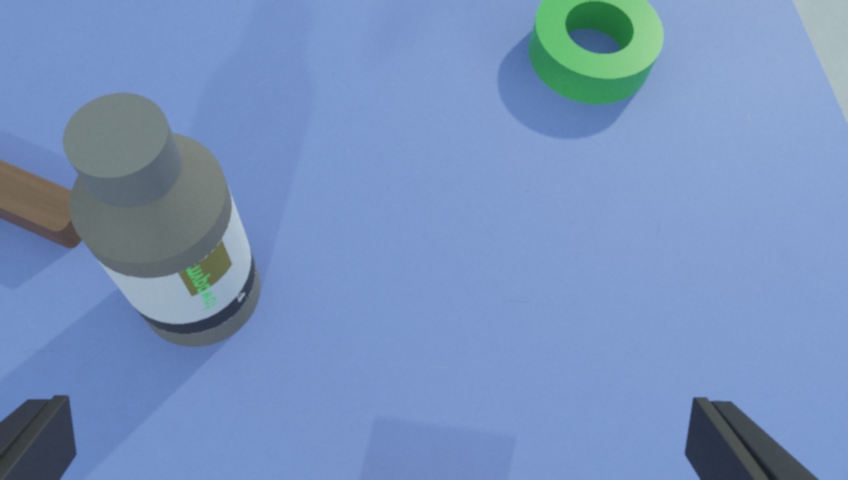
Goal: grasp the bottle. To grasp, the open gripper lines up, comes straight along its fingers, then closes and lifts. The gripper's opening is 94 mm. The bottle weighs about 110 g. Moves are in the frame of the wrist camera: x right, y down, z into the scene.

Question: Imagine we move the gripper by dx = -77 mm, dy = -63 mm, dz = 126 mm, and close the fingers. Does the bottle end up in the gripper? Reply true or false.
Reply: true
